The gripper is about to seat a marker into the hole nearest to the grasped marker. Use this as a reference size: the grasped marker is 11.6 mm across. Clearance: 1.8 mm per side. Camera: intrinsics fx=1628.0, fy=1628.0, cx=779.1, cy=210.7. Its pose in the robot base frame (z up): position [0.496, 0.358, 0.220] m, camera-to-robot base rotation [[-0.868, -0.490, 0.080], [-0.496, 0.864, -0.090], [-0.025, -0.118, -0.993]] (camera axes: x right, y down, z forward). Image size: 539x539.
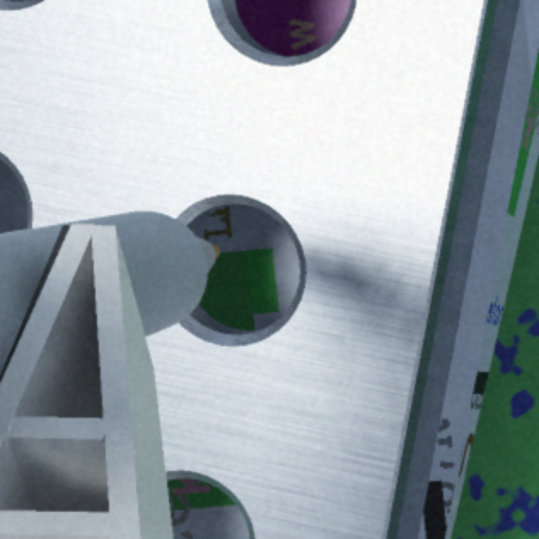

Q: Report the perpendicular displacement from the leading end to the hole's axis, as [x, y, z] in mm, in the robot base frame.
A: [-0.1, 3.2, -0.6]
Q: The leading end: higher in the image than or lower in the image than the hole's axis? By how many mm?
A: 2.5 mm higher
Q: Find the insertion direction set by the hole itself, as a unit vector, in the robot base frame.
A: [0.05, -0.17, -0.98]
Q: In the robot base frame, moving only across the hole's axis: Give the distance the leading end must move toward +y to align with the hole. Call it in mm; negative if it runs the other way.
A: 3.2
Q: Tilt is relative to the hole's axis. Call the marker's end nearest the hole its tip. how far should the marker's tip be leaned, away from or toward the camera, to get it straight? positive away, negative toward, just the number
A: -8°
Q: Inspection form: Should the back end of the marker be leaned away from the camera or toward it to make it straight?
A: The back end should be leaned 8° away from the camera.
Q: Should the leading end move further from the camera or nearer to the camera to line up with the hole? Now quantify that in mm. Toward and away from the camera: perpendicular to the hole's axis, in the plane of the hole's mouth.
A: 2.0 mm further
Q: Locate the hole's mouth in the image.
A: (231,270)
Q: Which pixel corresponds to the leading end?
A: (214,250)
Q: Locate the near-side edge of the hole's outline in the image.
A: (294,257)
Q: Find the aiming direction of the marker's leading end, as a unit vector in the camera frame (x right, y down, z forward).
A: [-0.08, -0.05, 1.00]
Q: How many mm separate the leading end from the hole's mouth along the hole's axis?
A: 8.0 mm
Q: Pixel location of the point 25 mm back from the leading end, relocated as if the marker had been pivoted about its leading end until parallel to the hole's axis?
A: (108,271)
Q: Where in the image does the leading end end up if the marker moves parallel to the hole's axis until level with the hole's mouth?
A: (243,245)
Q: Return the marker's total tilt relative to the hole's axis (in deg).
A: 8
